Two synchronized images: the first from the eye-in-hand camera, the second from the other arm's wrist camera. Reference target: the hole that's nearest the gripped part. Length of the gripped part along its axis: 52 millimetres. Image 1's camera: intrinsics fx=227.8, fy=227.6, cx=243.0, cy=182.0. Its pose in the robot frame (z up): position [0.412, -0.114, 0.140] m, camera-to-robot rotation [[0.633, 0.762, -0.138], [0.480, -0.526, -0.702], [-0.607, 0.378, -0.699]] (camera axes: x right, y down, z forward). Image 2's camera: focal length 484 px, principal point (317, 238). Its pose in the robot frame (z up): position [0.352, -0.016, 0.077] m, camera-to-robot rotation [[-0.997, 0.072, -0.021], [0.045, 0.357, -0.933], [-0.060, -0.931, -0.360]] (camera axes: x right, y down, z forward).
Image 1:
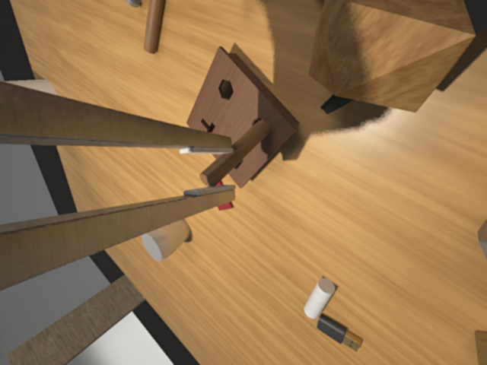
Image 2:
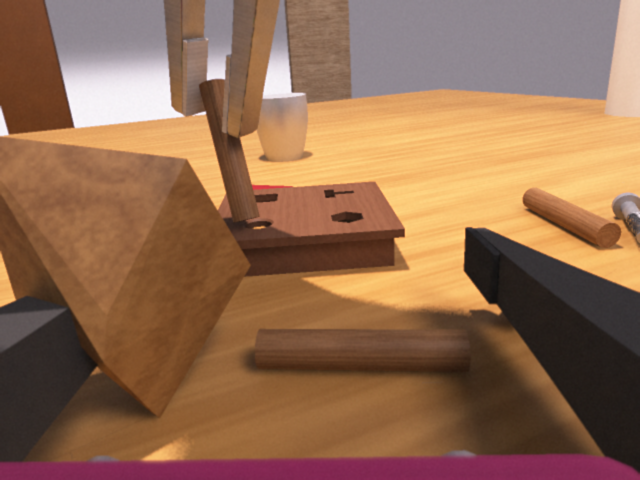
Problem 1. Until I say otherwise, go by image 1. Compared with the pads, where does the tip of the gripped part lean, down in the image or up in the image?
Up
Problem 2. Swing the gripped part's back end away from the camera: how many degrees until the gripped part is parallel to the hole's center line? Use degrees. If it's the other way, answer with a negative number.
-13
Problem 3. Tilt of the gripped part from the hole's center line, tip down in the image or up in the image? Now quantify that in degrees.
Up, 17°
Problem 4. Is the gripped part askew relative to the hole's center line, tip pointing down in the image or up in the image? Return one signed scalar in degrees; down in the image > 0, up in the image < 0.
-17
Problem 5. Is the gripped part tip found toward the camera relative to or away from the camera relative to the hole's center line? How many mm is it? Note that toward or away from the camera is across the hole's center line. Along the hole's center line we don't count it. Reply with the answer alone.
Toward, 6.0 mm
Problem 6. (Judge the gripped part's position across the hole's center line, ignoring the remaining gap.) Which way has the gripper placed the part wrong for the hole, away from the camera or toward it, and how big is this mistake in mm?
Toward the camera, 6.0 mm.
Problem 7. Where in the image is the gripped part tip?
(263, 127)
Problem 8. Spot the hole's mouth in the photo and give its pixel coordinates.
(258, 127)
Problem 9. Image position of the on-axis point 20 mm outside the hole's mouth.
(239, 134)
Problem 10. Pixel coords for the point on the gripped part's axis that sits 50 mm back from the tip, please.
(209, 178)
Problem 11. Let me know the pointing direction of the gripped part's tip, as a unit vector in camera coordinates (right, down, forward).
[0.61, -0.65, 0.45]
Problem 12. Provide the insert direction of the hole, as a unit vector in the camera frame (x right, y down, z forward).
[0.61, -0.38, 0.70]
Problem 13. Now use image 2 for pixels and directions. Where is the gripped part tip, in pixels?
(246, 219)
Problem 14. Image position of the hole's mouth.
(258, 223)
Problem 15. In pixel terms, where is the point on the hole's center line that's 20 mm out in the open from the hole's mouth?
(252, 173)
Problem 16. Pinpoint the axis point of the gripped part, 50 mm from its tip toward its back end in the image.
(214, 89)
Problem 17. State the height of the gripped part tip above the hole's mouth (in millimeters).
3.4 mm
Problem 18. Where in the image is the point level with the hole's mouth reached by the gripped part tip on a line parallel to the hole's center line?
(247, 228)
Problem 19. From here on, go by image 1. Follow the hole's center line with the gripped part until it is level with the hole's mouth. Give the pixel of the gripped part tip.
(266, 126)
